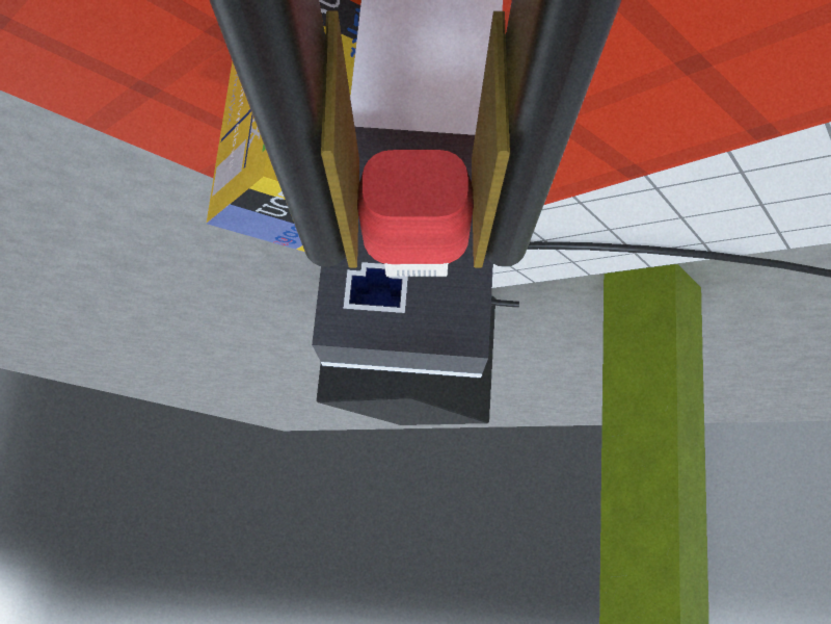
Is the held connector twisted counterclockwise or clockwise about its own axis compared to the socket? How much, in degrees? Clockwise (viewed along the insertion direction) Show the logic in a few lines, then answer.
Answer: Across its tip, its midline runs from (386, 260) to (446, 260)
Matched to the socket, that would run from (386, 258) to (446, 262)
So it's rolled about 4° counterclockwise
Final answer: Counterclockwise, 4°
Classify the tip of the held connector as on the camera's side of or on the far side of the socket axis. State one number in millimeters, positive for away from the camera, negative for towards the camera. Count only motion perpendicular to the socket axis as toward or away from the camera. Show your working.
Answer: Tip at (416, 260), socket at (375, 291)
Gap along the axis ≈ 37.5 mm
Pushed straight in, it lands at (416, 313)
Its miss has a component of 25.7 px towards the camera
Scale that way ≈ 4.0 px/mm
Offset = 25.7 / 4.0 = 6.4 mm
Final answer: -6.4
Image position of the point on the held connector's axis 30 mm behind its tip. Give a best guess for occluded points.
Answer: (415, 195)
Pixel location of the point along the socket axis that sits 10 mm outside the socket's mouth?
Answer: (373, 278)
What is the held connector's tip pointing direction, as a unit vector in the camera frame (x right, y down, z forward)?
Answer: [0.01, 0.28, 0.96]
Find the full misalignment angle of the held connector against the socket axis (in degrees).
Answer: 0°
